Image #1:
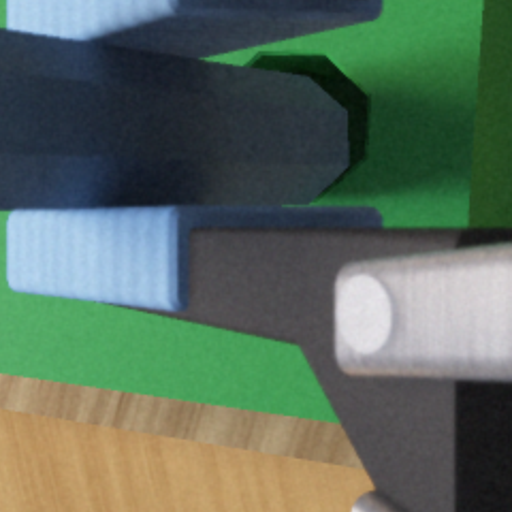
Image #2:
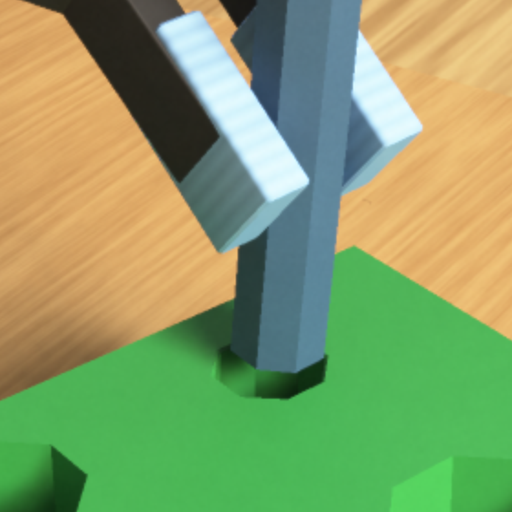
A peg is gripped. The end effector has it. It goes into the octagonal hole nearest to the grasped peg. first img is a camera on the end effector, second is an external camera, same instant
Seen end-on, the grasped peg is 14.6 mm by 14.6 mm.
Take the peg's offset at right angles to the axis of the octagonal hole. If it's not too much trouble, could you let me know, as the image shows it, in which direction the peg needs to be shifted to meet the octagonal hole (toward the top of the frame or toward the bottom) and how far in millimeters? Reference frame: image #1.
Toward the top of the frame, 1.9 mm
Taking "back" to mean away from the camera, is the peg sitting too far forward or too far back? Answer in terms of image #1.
too far forward
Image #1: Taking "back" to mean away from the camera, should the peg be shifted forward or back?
back
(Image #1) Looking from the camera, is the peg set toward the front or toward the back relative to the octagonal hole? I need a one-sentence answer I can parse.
It is set toward the front.
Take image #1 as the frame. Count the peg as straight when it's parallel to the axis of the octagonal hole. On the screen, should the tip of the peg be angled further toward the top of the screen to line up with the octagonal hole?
No
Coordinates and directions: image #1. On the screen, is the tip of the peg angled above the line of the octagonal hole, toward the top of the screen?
Yes
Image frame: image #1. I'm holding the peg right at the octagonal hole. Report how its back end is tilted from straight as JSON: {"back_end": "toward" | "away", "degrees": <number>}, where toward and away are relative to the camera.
{"back_end": "away", "degrees": 6}
